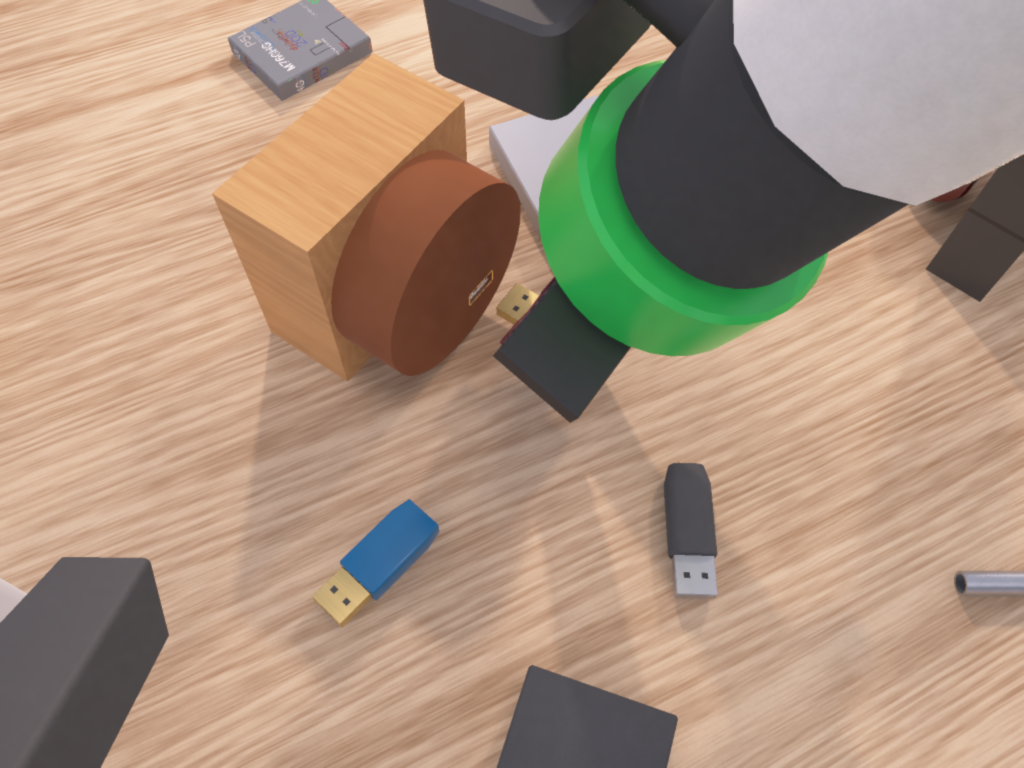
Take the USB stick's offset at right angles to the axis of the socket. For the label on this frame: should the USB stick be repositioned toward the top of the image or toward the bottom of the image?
Bottom
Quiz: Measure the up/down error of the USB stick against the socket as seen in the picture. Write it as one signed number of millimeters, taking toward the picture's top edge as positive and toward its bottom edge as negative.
+1 mm
